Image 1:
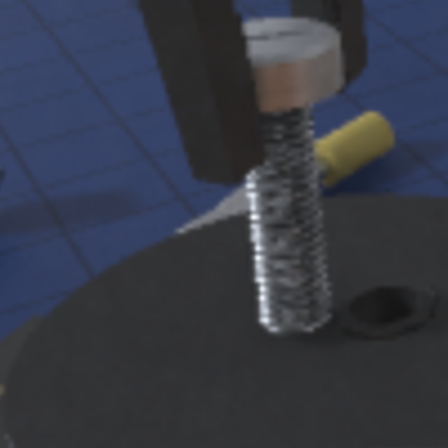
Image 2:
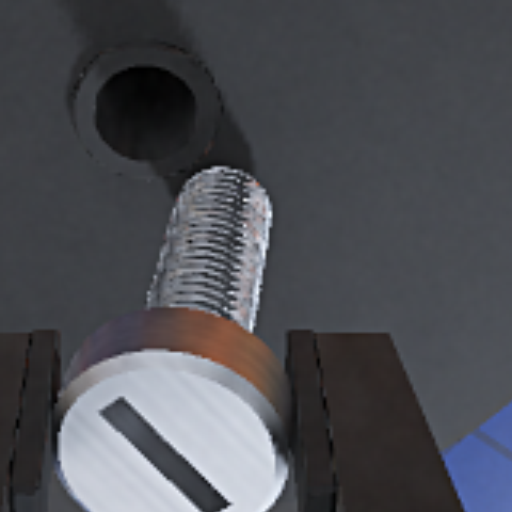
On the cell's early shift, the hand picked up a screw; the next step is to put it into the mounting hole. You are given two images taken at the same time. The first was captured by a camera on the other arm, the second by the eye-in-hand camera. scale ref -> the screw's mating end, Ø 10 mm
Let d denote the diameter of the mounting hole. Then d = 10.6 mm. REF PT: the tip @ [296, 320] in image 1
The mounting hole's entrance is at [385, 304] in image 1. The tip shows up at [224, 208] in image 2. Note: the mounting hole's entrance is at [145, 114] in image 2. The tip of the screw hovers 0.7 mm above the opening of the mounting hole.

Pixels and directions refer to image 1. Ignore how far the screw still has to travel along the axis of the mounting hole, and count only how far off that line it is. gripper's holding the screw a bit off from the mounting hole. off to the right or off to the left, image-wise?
to the left
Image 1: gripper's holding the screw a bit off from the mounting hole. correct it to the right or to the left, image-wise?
to the right
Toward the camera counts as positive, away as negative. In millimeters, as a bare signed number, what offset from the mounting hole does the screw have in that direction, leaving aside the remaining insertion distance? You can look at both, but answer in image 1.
0.9
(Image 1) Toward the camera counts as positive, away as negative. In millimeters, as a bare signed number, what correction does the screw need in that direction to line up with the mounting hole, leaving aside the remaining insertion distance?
-0.9
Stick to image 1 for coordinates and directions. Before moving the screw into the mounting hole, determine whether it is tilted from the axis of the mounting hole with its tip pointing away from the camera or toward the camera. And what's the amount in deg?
toward, 4 deg
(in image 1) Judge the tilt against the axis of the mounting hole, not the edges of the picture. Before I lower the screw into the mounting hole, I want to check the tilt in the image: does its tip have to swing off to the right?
Yes
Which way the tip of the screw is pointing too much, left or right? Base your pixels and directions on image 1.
It points too much to the left.
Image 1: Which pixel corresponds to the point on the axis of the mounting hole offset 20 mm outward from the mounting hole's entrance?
[368, 184]
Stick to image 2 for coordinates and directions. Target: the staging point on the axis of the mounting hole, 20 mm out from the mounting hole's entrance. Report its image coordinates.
[133, 205]
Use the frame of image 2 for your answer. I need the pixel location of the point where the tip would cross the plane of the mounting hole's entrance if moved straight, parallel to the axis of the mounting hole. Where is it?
[224, 205]
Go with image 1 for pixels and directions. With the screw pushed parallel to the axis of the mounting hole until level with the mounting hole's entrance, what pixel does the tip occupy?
[297, 323]
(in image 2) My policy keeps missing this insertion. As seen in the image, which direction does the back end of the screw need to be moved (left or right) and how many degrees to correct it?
Right, 5 degrees
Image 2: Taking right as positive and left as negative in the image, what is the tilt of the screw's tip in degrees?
5°
